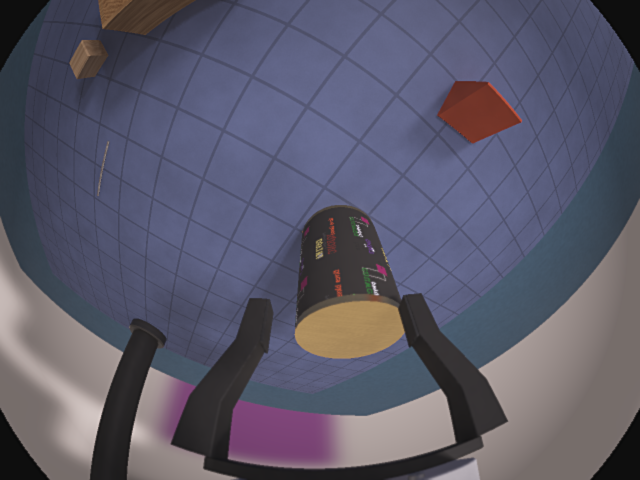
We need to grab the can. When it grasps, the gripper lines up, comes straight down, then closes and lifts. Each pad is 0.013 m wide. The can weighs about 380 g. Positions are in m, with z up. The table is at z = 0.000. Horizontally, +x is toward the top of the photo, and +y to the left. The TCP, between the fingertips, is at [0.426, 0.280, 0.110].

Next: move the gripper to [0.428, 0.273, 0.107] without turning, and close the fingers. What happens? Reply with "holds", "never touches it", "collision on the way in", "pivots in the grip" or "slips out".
slips out

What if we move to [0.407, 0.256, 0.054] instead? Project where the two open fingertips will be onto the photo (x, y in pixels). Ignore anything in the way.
[316, 262] and [403, 260]

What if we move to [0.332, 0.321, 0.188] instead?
[232, 449] and [325, 457]

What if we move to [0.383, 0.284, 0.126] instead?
[274, 363] and [383, 359]
